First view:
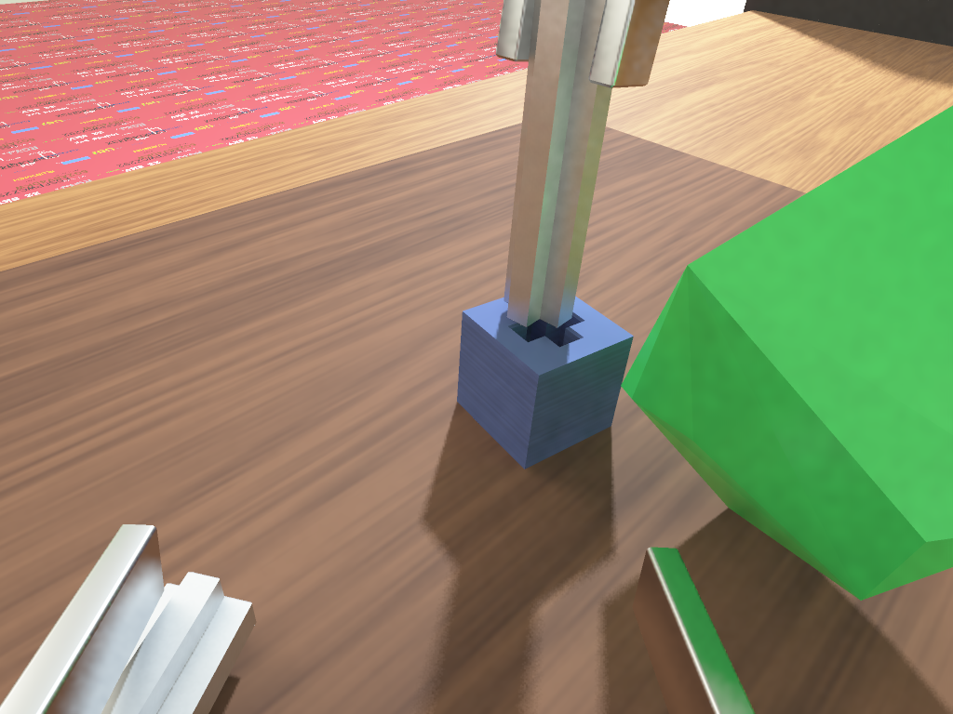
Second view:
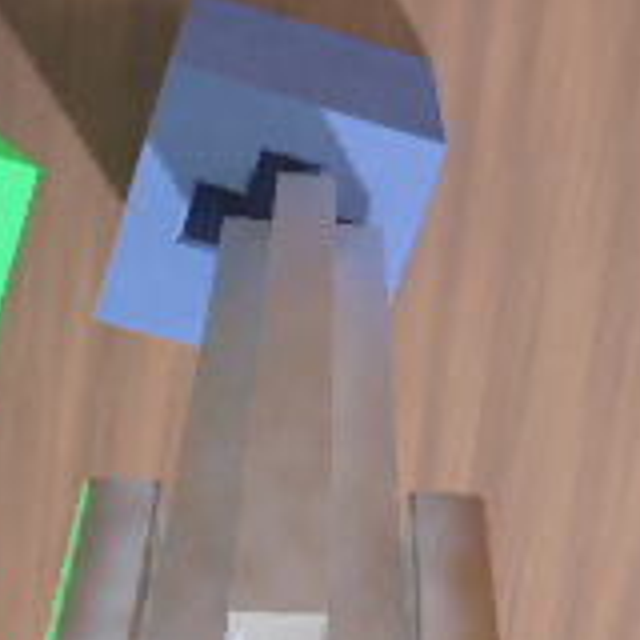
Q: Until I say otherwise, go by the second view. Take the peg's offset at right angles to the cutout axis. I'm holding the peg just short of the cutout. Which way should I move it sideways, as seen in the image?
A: Left.
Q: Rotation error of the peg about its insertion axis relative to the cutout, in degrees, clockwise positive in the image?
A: -14
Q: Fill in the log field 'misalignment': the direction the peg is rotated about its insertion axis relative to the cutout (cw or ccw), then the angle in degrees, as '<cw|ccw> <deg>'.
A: ccw 14
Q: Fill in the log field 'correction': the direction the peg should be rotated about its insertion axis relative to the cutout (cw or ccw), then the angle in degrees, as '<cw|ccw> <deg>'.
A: cw 14
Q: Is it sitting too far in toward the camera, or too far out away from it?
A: Too far out away from it
